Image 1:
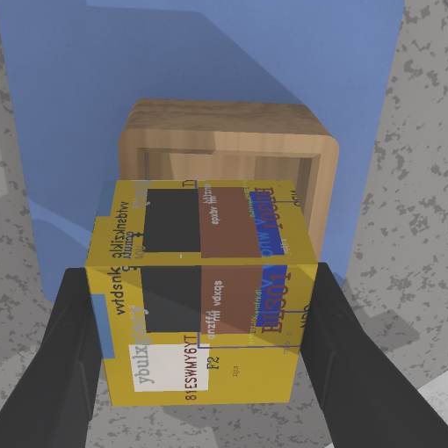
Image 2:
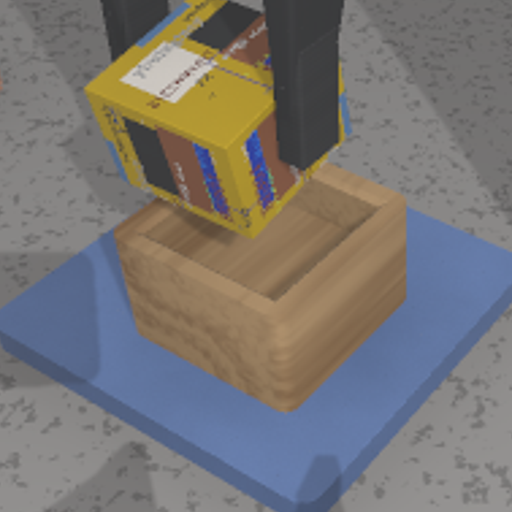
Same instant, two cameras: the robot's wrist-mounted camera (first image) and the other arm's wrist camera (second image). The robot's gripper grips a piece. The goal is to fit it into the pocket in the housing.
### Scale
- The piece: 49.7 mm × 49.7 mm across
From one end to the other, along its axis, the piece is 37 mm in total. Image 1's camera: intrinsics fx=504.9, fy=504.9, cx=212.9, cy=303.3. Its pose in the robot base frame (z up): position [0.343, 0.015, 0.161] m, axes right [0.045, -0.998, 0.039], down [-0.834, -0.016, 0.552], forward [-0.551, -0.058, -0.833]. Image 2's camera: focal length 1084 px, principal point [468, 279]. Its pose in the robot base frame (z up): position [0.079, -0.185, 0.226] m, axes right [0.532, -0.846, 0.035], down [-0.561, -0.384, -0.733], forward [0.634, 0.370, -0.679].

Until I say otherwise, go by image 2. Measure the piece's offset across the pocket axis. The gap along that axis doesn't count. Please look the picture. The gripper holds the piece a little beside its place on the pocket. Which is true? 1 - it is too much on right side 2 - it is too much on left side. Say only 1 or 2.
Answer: 2
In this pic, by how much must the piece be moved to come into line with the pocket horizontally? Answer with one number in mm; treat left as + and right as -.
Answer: -5.1 mm
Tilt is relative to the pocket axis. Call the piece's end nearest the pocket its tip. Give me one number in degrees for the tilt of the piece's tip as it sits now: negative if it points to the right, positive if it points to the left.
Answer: -6°
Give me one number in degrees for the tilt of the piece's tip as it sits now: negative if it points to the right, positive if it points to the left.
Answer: -6°
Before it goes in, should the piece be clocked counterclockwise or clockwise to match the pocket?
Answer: clockwise
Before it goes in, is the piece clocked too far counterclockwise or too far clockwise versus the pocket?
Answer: counterclockwise
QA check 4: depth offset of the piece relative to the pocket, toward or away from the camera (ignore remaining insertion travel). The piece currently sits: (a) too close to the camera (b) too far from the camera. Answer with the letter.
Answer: b
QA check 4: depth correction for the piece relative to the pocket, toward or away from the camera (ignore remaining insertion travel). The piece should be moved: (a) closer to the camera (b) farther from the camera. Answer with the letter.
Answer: a
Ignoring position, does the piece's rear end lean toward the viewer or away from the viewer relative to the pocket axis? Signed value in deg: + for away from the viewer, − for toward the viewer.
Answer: -7
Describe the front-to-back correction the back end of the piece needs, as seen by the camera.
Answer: Leaning away from the camera
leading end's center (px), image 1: [198, 253]
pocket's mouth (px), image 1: [224, 234]
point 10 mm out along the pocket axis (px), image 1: [226, 248]
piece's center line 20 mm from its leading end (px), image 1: [199, 299]
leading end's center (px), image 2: [238, 156]
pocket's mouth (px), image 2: [263, 215]
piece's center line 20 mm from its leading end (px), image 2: [224, 107]
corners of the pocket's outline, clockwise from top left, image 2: [142, 229], [253, 147], [379, 202], [274, 295]
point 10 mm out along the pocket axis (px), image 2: [260, 190]
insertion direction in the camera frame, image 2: [-0.04, 0.73, 0.68]
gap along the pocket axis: 17.7 mm
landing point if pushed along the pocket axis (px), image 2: [244, 202]
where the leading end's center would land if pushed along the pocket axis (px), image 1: [197, 228]
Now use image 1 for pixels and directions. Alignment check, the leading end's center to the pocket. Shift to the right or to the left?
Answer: right
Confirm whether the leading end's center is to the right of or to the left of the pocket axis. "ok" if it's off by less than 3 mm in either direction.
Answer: left
